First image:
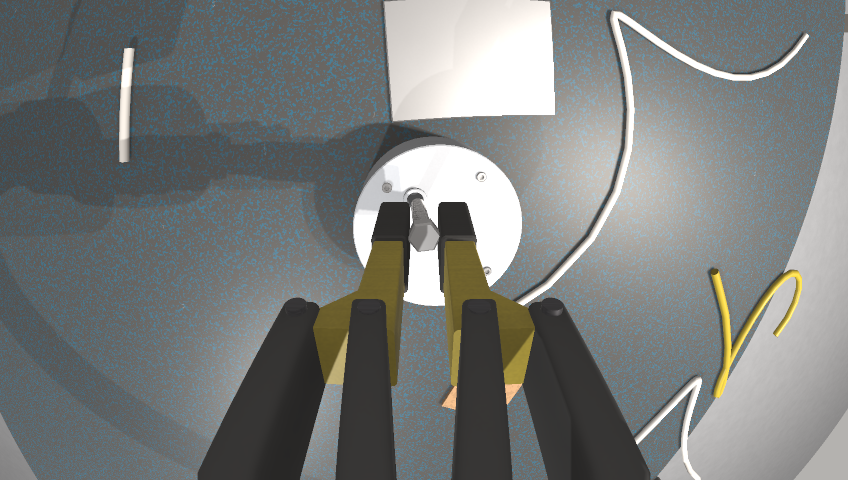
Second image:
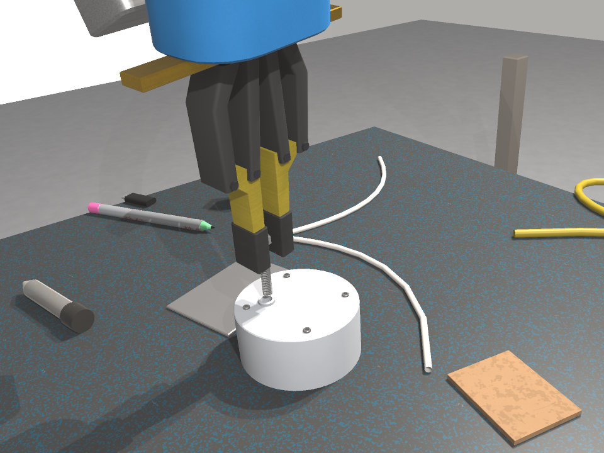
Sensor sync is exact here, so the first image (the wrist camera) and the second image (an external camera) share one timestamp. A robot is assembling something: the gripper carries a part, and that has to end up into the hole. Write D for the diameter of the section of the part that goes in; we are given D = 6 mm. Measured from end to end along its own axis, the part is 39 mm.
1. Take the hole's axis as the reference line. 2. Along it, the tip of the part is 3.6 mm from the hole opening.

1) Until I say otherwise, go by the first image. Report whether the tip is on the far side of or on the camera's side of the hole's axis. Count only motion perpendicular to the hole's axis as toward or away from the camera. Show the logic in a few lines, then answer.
The first image: tip at (417, 205), hole at (415, 200)
The second image: tip at (267, 293), hole at (266, 298)
Let g be the gap along the axis, d the offset away from the first image's camera, and s the offset to the right in the first image
s ≈ 0.7 mm
In the first image it looks 2.0 mm out along the axis: 0.26 g + 0.97 d - 0.01 s = 2.0
In the second image it looks 2.9 mm out along the axis: 0.83 g - 0.34 d + 0.44 s = 2.9
Solving: g = 3.6 mm, d = 1.1 mm
Answer: far side
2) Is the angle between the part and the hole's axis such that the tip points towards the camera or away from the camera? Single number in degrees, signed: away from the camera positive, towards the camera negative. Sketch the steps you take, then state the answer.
If it were straight, the part would be seen about 16° from end-on
It's seen about 16° from end-on
Its rear end leans 16 - 16 = 0°
Answer: 0
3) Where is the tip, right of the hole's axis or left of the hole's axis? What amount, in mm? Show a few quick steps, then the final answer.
Tip at (417, 205), hole at (415, 200)
Gap along the axis ≈ 3.6 mm
Pushed straight in, it lands at (417, 202)
Its miss has a component of 1.6 px right
Scale that way ≈ 2.42 px/mm
Offset = 1.6 / 2.42 = 0.7 mm
Answer: right, 0.7 mm
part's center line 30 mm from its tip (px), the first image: (422, 228)
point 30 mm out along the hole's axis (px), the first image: (419, 222)
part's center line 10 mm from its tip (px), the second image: (266, 279)
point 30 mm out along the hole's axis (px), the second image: (261, 255)
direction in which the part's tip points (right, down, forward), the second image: [0.07, 0.89, 0.46]
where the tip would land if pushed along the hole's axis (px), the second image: (268, 298)
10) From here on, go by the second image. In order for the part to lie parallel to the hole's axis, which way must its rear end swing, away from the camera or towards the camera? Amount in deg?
0°
